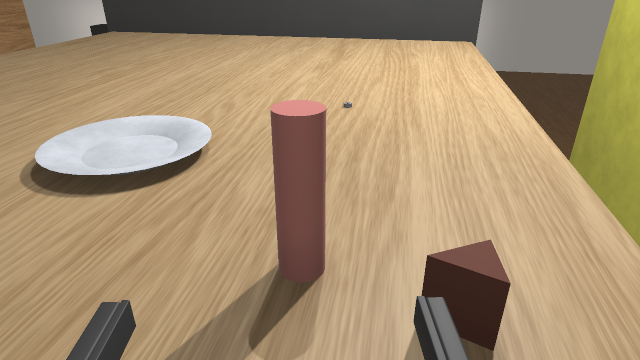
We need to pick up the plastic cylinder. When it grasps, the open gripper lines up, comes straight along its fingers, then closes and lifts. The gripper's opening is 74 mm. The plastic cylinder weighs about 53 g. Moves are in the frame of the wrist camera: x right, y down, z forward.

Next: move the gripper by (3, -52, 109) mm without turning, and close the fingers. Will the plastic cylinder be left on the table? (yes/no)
no
